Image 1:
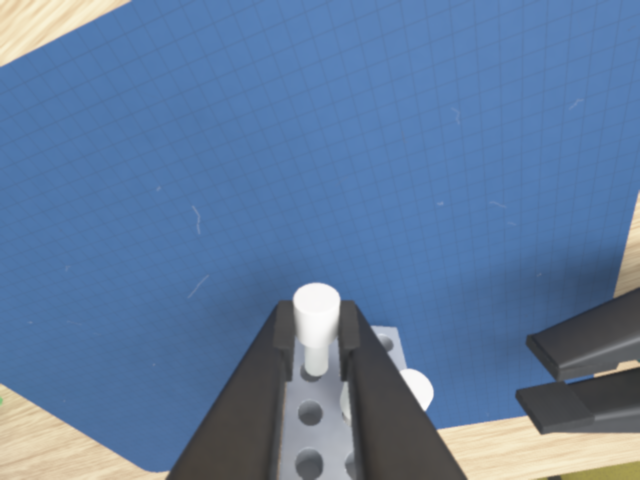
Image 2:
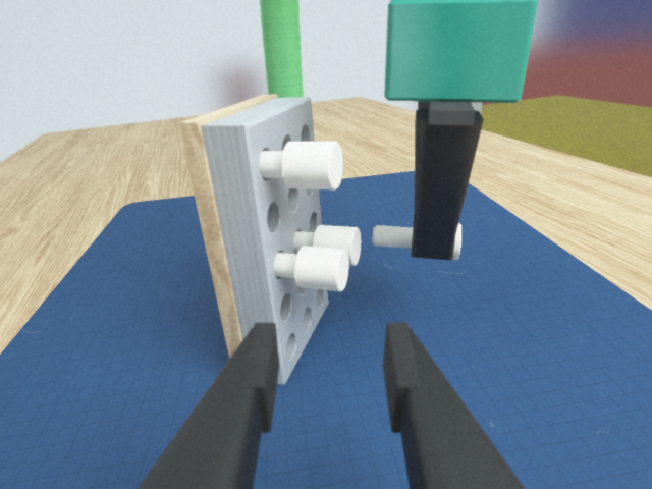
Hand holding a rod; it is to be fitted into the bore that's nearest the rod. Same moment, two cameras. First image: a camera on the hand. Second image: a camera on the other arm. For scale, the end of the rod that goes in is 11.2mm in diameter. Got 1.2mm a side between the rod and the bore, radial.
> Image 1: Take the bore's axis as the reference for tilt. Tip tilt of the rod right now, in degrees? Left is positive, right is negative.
-6°
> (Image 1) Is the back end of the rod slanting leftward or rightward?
It slants leftward.
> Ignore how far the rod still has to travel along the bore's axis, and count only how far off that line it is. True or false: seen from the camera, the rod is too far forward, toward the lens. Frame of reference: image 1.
False
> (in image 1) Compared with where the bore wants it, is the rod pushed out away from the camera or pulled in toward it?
Pushed out
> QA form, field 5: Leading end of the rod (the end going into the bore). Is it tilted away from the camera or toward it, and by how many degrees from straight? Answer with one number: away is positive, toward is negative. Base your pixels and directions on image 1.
-3°
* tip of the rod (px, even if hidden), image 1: (316, 367)
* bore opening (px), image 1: (310, 412)
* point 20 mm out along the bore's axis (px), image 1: (313, 392)
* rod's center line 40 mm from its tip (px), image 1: (316, 307)
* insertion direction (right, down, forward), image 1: [-0.10, 0.81, 0.57]
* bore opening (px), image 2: (313, 223)
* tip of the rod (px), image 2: (373, 235)
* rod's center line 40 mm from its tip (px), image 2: (448, 240)
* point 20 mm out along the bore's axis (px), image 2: (348, 225)
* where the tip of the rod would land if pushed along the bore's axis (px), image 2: (314, 231)
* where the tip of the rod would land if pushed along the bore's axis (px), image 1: (310, 403)
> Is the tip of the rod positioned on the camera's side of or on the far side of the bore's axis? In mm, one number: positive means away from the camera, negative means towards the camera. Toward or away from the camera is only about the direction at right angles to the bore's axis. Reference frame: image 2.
2.1
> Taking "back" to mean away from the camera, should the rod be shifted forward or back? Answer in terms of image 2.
forward
